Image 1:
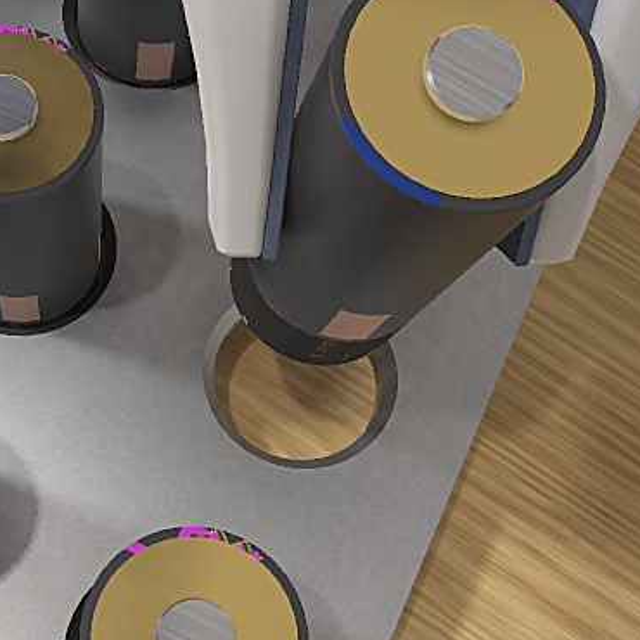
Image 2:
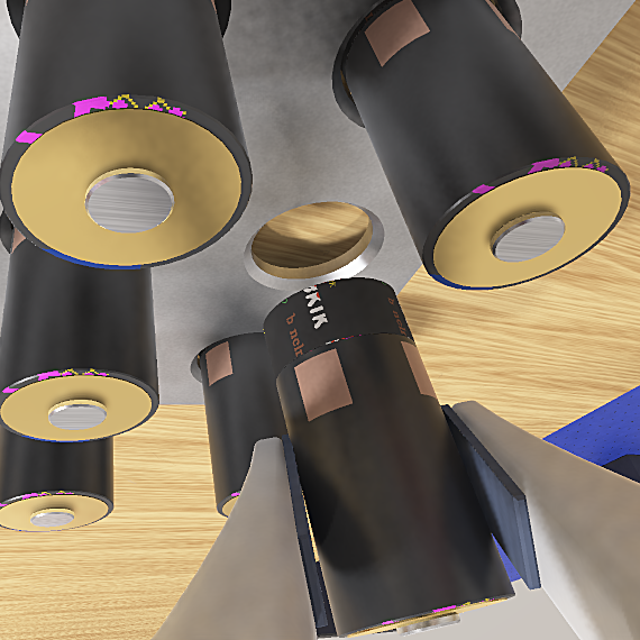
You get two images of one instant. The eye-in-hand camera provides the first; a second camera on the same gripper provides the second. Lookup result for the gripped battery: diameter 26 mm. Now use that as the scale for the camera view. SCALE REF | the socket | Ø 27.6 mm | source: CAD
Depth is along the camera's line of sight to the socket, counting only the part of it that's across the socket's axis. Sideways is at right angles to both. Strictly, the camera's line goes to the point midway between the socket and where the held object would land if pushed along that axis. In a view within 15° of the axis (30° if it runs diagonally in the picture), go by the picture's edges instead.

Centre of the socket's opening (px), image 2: (314, 250)
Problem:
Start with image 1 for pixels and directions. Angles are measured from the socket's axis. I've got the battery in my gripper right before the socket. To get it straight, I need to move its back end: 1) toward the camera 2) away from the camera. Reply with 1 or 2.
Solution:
2
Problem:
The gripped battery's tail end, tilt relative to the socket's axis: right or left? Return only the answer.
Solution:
Right
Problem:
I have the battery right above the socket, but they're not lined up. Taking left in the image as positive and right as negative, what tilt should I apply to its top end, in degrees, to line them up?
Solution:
4°
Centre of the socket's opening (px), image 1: (300, 374)
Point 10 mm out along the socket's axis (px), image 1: (314, 351)
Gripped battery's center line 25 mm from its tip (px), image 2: (370, 444)
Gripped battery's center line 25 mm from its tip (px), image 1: (378, 199)
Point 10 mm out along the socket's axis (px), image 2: (324, 287)
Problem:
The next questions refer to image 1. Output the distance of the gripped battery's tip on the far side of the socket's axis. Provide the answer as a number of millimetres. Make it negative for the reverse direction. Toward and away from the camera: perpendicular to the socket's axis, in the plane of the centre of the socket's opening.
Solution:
5.5
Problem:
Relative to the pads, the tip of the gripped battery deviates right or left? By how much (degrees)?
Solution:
3° left
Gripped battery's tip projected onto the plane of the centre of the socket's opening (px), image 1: (290, 333)
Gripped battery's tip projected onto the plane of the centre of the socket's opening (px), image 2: (306, 231)
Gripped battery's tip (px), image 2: (328, 312)
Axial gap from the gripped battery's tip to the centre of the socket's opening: 20.2 mm
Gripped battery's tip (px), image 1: (319, 278)
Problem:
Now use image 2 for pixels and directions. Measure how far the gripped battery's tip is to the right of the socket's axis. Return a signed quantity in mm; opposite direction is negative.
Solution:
-0.6
